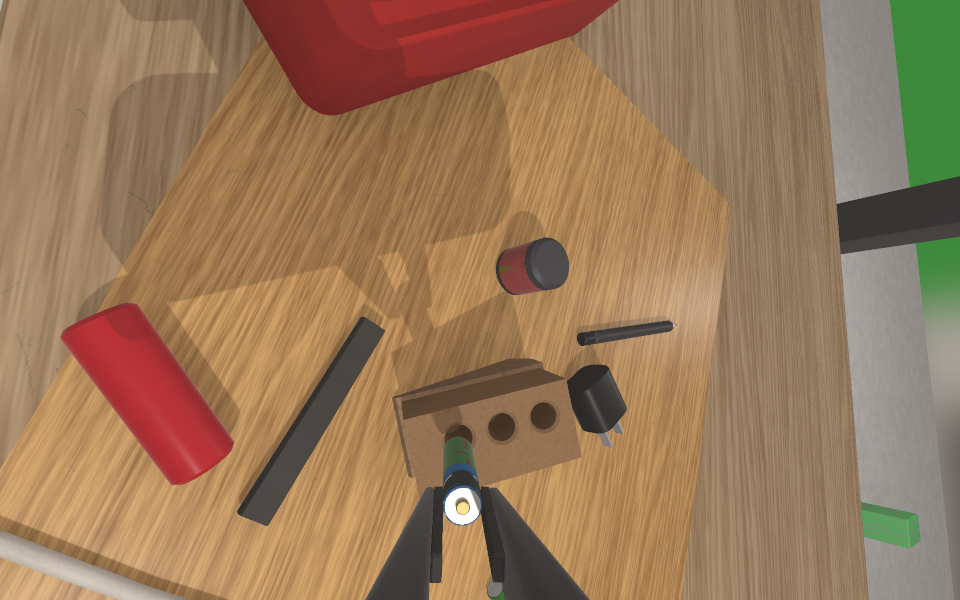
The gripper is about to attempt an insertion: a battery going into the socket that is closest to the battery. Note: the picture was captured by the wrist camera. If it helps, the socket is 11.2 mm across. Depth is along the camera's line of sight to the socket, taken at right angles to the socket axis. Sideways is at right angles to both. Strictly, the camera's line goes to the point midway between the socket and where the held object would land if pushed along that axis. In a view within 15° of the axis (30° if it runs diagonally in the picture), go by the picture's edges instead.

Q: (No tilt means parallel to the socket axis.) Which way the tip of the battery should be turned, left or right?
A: It should be turned to the left.
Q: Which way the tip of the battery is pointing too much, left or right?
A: It points too much to the right.
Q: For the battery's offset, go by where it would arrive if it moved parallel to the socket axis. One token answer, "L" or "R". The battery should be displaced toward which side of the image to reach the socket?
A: R
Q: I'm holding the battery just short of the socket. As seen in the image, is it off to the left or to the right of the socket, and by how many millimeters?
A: To the left, 2 mm
